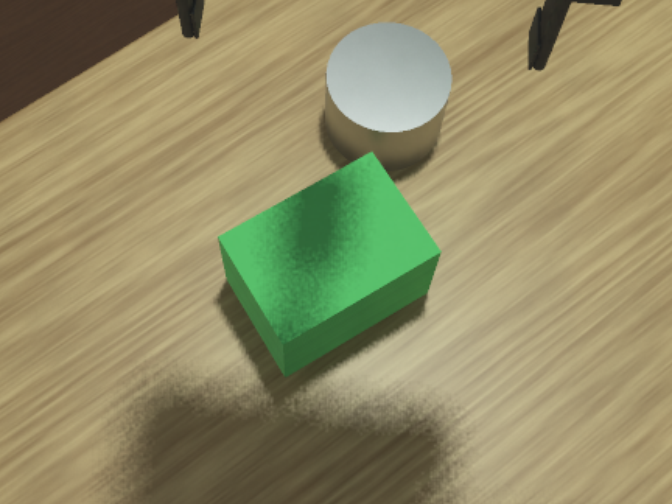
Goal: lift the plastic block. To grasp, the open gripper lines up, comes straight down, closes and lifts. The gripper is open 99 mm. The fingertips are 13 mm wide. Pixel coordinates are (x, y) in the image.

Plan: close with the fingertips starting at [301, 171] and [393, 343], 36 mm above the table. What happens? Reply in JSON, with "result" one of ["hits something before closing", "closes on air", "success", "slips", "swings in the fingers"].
{"result": "success"}
